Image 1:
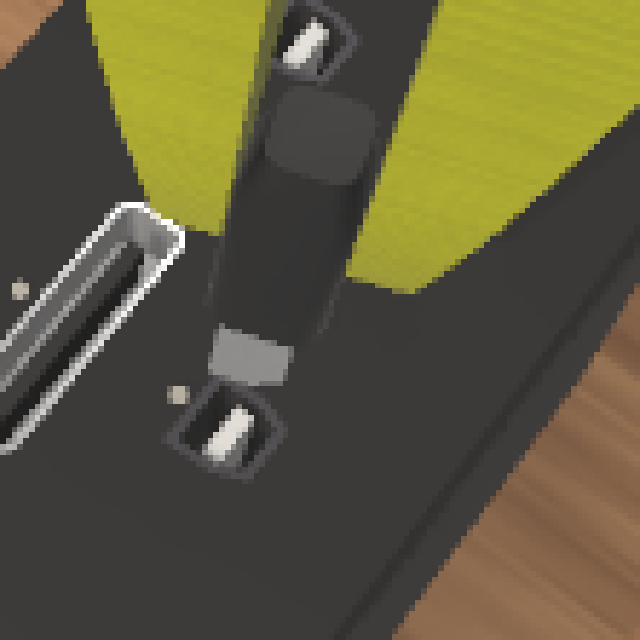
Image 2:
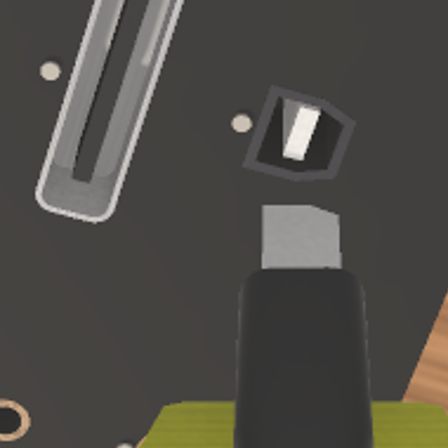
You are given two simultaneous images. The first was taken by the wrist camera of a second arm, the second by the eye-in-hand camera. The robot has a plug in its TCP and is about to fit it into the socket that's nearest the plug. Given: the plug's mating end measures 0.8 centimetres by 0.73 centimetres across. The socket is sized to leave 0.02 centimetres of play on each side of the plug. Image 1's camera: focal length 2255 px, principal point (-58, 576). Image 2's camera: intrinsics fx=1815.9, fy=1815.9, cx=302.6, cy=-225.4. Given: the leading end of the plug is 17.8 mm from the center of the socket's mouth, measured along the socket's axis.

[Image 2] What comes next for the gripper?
Turn the plug 17.6° clockwise, as seen from its tail end. Then guide it straight in.
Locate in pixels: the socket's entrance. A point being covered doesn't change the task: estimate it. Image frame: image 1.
(229, 430)
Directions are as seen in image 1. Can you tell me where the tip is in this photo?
(253, 350)
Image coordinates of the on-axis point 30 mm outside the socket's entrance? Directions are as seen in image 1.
(271, 289)
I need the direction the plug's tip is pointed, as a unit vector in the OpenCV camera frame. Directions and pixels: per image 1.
[-0.02, 0.38, 0.92]
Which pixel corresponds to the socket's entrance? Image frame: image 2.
(301, 138)
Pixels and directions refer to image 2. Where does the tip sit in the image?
(301, 237)
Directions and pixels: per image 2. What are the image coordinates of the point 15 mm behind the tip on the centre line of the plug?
(302, 337)
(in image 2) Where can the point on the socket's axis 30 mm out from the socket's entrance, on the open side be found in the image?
(300, 318)
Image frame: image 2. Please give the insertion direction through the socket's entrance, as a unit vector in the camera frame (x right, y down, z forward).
[0.00, -0.37, 0.93]
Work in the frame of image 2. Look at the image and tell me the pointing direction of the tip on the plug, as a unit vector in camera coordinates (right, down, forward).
[-0.01, -0.36, 0.93]
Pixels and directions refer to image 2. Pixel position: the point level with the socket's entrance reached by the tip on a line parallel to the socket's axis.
(301, 137)
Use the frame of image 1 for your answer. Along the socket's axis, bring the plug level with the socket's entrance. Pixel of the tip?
(230, 429)
